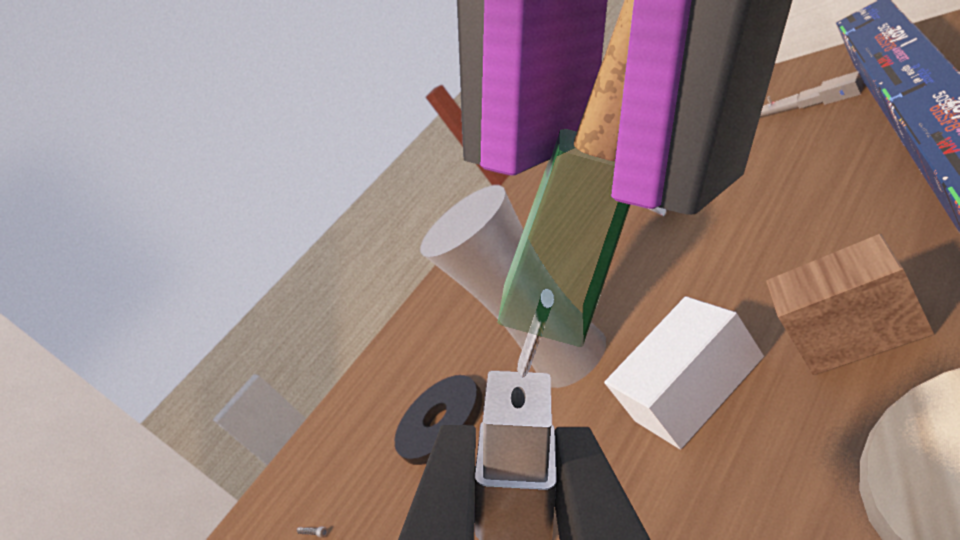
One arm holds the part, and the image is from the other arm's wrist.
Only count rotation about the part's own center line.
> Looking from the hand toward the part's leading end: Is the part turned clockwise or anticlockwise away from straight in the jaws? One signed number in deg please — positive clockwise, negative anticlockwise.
-29
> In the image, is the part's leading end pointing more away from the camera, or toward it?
Away
